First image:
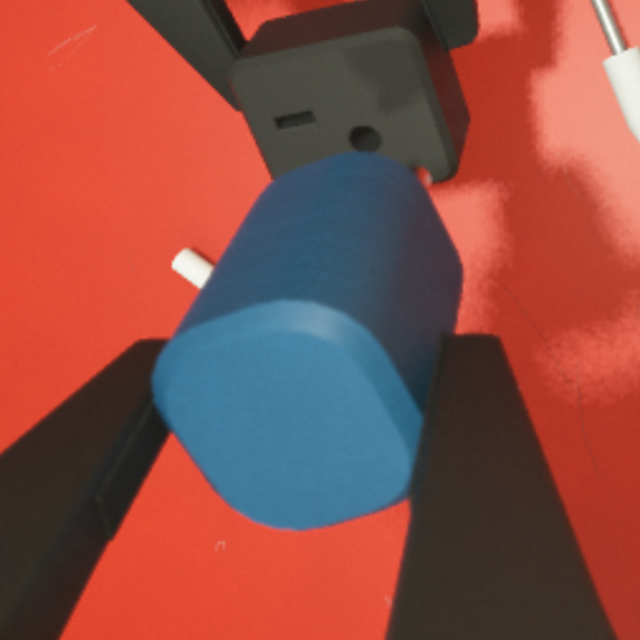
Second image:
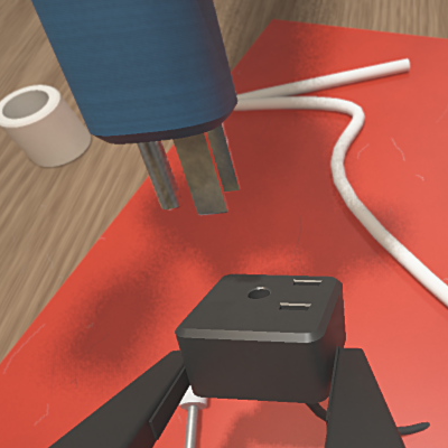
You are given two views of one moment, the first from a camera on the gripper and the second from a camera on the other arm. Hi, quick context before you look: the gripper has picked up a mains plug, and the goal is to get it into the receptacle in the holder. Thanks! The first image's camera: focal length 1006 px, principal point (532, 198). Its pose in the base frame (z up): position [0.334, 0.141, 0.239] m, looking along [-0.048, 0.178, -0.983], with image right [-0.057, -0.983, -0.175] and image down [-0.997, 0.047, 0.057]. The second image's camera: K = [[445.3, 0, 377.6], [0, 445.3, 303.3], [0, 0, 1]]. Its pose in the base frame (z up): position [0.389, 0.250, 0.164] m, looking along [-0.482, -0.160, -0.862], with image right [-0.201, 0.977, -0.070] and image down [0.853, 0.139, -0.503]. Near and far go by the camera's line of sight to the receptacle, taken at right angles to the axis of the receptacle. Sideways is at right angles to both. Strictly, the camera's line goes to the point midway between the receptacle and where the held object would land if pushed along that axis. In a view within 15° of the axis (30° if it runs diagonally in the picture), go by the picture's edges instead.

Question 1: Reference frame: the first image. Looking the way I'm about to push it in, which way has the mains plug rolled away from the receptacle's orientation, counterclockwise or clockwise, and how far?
Counterclockwise, 8°.

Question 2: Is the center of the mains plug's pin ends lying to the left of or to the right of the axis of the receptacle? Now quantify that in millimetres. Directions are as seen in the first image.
right, 10 mm

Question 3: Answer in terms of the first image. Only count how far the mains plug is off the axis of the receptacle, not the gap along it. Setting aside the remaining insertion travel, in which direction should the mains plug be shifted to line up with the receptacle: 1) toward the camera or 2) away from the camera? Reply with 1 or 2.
2

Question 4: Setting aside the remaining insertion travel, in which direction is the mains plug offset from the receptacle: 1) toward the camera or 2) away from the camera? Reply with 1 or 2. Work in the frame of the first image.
1

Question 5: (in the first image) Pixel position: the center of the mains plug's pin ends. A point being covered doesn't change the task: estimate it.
(381, 190)

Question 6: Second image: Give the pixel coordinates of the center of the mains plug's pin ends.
(198, 204)

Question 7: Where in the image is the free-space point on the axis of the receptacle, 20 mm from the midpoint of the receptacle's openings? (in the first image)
(305, 208)

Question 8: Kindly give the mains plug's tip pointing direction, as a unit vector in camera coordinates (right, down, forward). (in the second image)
[0.09, 0.82, 0.57]

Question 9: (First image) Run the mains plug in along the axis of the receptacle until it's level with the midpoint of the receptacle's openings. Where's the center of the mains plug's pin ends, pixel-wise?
(408, 116)

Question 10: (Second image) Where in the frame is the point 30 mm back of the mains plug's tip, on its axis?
(148, 54)

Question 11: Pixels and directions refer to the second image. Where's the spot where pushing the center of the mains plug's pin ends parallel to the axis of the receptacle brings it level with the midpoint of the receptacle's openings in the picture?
(220, 297)

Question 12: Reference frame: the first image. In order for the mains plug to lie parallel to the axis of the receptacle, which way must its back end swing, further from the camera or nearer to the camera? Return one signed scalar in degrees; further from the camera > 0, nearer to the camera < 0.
6

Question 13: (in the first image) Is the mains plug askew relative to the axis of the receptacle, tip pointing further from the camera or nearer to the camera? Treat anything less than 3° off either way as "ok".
further

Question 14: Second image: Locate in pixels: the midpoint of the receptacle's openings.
(280, 293)

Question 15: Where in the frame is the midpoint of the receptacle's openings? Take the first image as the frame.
(333, 147)

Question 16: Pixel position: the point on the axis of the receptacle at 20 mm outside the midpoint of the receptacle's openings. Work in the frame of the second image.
(269, 218)

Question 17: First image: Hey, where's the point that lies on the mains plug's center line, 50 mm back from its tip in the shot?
(305, 393)

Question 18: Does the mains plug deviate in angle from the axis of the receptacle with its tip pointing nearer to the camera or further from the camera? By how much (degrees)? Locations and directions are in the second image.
further, 4°
